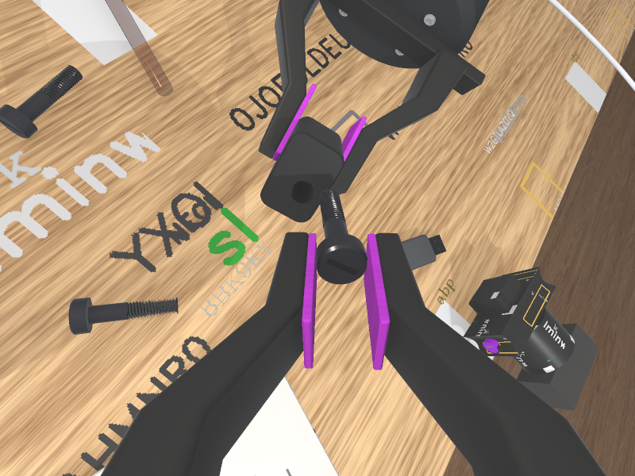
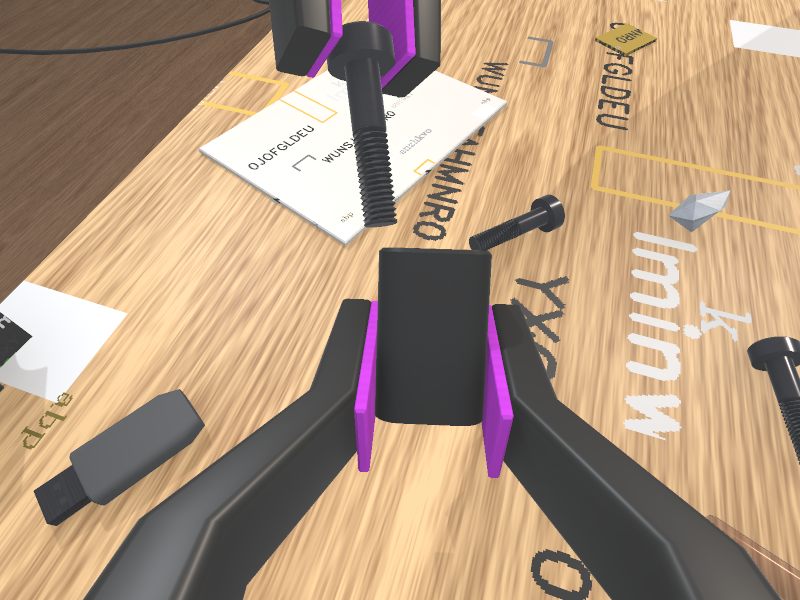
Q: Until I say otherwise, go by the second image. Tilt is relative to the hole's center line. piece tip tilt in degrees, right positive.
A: 8.7
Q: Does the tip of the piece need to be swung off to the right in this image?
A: No.
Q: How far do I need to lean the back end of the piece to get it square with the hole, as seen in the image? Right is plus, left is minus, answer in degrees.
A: 8.7°
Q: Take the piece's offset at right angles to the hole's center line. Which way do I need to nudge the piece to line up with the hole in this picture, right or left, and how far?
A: Right, 9 mm
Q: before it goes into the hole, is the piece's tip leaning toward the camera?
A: yes
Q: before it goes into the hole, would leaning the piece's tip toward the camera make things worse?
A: yes
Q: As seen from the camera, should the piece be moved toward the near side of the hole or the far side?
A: far
